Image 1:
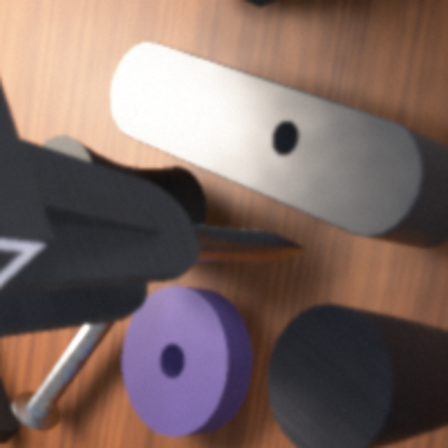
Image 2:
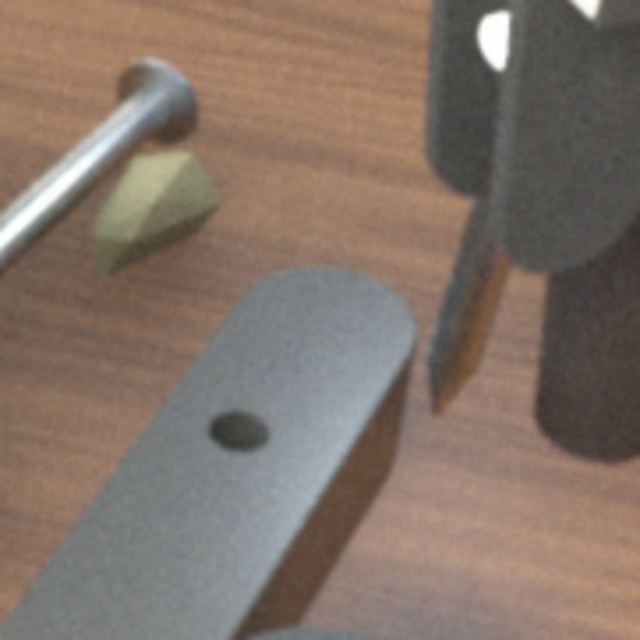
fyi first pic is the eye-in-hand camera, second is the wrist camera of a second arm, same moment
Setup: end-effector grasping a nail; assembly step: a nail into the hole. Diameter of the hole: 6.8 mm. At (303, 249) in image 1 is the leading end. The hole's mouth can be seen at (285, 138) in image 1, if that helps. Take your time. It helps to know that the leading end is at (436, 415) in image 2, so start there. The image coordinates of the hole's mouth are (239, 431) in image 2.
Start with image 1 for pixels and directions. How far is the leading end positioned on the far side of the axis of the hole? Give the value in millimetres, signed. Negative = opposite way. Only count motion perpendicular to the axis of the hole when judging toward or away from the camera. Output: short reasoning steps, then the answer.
Image 1: leading end at (303, 249), hole at (285, 138)
Image 2: leading end at (436, 415), hole at (239, 431)
Let g be the gap along the axis, d the offset away from image 1's camera, and s the offset downward in image 1
s ≈ 19.3 mm
In image 1 it looks -9.1 mm out along the axis: 0.67 g + 0.74 d - 0.06 s = -9.1
In image 2 it looks 4.4 mm out along the axis: 0.74 g - 0.65 d - 0.15 s = 4.4
Solving: g = 0.2 mm, d = -10.9 mm
Final answer: -10.9

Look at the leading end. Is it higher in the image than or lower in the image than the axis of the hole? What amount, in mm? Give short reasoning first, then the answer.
Leading end at (303, 249), hole at (285, 138)
Gap along the axis ≈ 0.2 mm
Pushed straight in, it lands at (304, 249)
Its miss has a component of 103.2 px toward the bottom of the picture
Scale that way ≈ 5.35 px/mm
Offset = 103.2 / 5.35 = 19.3 mm
Final answer: 19.3 mm lower

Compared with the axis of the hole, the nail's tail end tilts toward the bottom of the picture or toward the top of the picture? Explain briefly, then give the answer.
Leading end at (303, 249)
20 mm back along its center line: (220, 244)
If it were straight, that would be at (228, 236)
The difference has a component of 9.8 px toward the bottom of the picture
At about 5.96 px/mm, that's 9.8 / 5.96 = 1.6 mm
Its tail end leans asin(1.6 / 20) = 5° that way, so its leading end points toward the top of the picture
Final answer: Down
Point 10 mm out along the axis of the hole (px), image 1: (249, 126)
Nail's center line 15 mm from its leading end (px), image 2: (465, 319)
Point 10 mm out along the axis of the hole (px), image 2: (247, 362)
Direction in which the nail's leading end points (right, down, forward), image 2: [-0.08, 0.67, 0.74]
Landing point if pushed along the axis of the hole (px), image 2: (435, 416)
